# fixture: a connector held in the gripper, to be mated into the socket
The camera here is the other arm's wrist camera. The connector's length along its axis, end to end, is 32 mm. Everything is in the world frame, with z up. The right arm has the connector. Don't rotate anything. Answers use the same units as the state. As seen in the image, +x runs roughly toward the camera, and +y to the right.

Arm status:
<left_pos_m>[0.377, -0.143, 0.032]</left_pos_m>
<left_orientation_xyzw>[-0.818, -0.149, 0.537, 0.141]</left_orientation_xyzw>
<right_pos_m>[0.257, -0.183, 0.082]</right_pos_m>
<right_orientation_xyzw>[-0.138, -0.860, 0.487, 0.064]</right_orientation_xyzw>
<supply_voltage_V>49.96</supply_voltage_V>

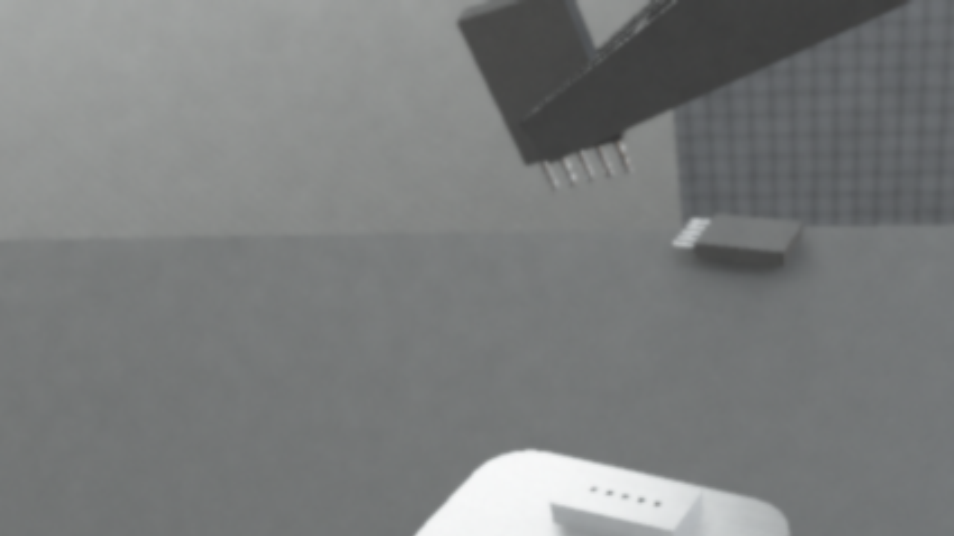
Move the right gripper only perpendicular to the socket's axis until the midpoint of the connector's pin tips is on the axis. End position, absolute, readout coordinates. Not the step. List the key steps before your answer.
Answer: Now at [0.257, -0.183, 0.082]
Move by [0.013, -0.001, 0.000]
x: 0.257 + 0.013 = 0.270
y: -0.183 - 0.001 = -0.184
z: 0.082 + 0.000 = 0.082
So: [0.270, -0.184, 0.082]

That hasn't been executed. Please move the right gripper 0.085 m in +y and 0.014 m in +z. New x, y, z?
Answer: [0.257, -0.098, 0.096]
